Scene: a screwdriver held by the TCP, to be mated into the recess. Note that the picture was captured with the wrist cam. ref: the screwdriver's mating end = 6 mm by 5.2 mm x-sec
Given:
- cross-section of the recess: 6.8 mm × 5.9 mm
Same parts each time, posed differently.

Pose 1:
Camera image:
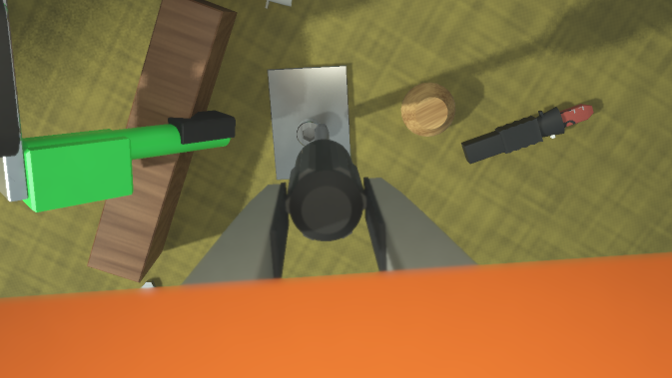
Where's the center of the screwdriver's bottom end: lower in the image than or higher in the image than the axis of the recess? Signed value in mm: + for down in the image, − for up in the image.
-2.7

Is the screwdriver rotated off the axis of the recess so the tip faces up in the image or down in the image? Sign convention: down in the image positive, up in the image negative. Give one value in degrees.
1

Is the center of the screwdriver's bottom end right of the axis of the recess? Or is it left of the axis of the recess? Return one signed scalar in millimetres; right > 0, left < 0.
5.3

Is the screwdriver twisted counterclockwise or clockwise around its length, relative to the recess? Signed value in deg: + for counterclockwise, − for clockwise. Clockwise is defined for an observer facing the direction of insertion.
22

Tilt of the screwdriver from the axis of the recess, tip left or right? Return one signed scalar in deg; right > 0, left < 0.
-2

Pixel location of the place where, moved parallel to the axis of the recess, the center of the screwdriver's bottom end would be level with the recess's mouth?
(321, 128)

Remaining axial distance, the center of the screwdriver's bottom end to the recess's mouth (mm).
Hard to tell from nearly end-on: roughly 0 to 21 mm. A look from the side would help.

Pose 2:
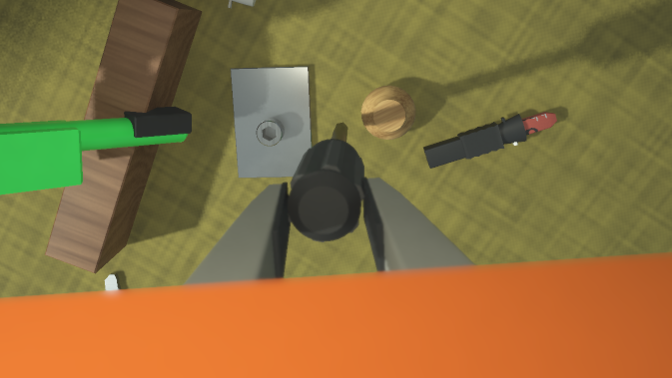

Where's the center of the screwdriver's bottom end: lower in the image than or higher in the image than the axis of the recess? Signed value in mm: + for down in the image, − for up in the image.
-3.0

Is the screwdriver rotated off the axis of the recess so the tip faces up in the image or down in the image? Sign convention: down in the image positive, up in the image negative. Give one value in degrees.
0

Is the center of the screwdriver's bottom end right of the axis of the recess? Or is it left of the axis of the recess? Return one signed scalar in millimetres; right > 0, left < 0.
31.9

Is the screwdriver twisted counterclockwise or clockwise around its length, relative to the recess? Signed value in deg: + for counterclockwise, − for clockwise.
-19

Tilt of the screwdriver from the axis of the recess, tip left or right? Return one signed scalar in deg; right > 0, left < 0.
0

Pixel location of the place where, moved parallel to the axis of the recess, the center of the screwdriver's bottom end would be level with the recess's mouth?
(341, 127)

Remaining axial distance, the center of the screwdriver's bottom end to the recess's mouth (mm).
Hard to tell from nearly end-on: roughly 0 to 22 mm. A look from the side would help.

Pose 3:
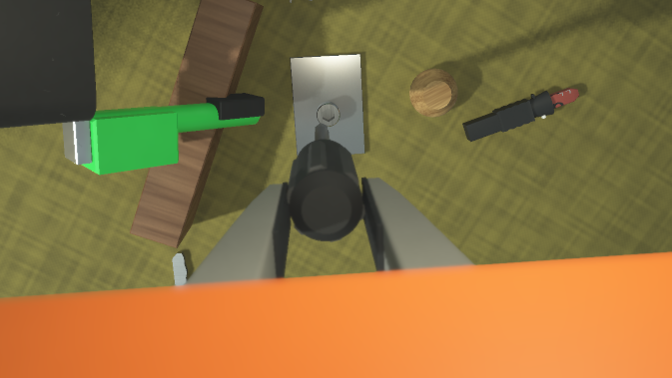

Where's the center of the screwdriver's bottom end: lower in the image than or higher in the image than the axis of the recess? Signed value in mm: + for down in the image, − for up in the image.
1.4

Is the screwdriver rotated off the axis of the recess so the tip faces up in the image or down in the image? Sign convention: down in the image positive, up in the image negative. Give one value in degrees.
0

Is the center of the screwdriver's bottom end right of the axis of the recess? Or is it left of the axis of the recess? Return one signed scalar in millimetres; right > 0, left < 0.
-3.6

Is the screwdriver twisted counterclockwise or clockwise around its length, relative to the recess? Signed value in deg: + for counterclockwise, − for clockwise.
4

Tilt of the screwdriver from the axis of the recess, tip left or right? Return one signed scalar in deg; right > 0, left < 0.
0

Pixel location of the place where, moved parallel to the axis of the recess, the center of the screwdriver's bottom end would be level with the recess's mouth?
(320, 118)

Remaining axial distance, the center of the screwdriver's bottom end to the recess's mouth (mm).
Hard to tell from nearly end-on: roughly 25 to 54 mm. A look from the side would help.
